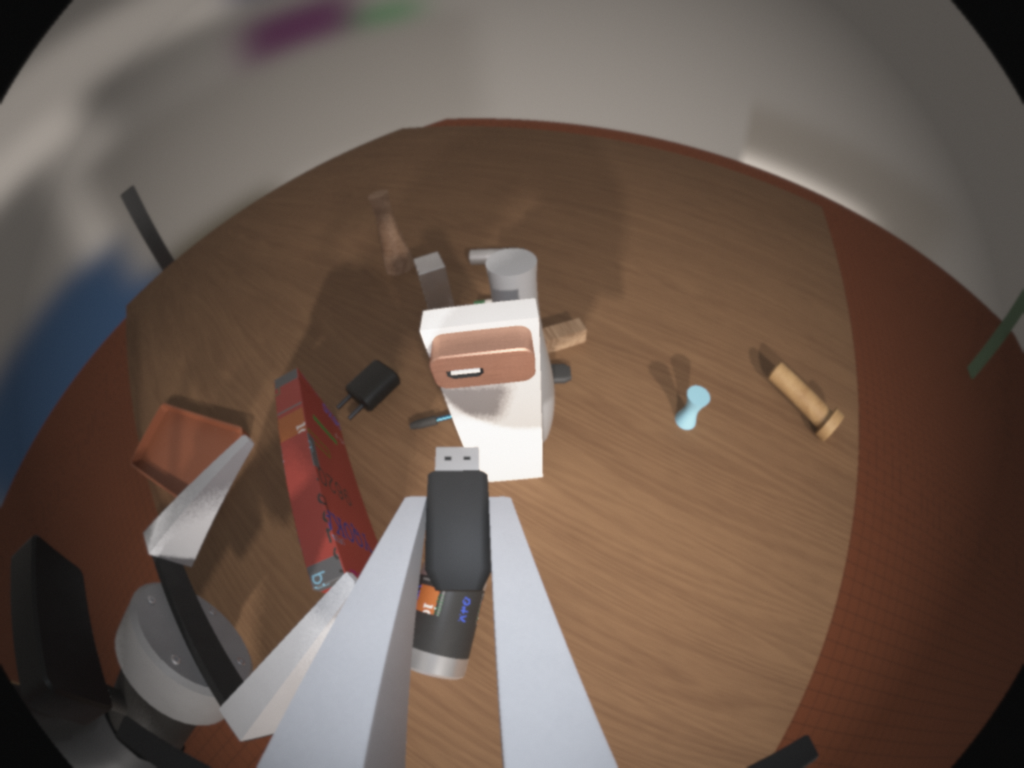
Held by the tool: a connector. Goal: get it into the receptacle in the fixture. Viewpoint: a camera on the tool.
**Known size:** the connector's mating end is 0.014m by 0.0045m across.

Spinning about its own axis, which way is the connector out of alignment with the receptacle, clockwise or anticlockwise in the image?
It's out clockwise.

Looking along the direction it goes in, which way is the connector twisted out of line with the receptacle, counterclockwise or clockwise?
It's twisted 8° clockwise out of line.

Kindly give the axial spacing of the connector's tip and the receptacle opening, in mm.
34 mm

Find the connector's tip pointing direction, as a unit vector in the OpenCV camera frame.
[-0.06, -0.78, 0.62]

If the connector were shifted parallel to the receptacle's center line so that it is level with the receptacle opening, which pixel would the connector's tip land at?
(460, 371)

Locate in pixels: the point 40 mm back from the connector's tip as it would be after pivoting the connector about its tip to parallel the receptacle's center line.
(458, 571)

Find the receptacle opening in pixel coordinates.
(465, 373)

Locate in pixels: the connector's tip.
(458, 449)

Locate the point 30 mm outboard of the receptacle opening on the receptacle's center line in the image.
(464, 442)

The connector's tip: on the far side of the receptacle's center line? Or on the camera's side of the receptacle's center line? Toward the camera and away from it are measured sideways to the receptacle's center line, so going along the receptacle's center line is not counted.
Camera's side

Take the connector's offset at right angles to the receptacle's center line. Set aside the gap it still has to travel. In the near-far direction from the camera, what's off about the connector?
It's too near the camera.

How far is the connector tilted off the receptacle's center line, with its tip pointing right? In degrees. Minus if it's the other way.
0

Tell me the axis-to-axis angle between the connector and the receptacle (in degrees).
0°
